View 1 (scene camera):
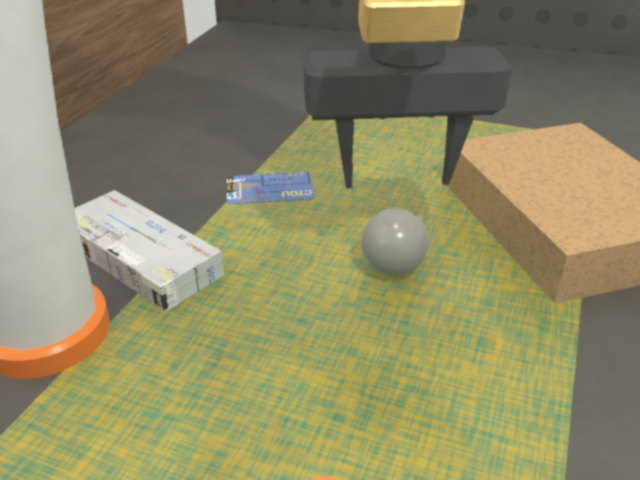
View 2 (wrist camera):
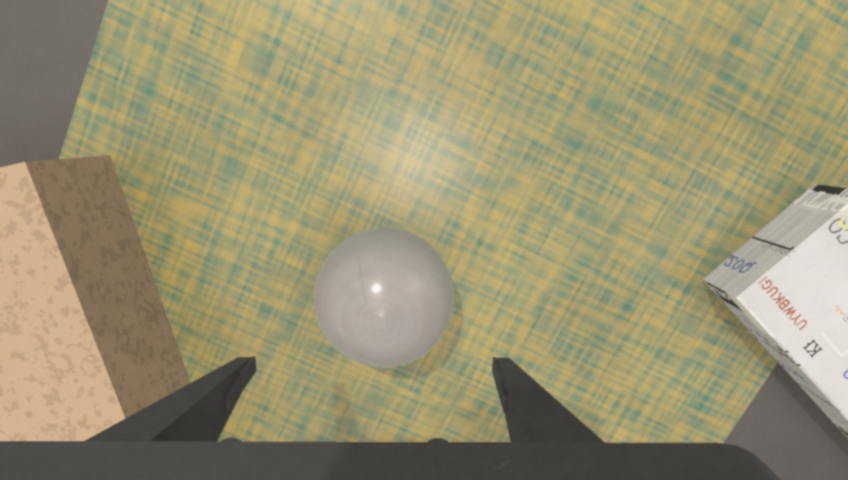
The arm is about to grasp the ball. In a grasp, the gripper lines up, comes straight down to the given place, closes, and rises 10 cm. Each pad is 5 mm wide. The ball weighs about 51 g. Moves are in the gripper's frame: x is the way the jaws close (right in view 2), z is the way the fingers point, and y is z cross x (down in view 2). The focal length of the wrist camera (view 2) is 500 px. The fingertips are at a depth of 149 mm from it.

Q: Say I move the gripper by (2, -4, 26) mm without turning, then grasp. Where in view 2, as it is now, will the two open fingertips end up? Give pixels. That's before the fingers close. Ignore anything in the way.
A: (287, 318) and (489, 319)

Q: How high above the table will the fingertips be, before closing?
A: 51 mm

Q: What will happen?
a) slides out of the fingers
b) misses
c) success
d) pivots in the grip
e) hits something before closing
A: a
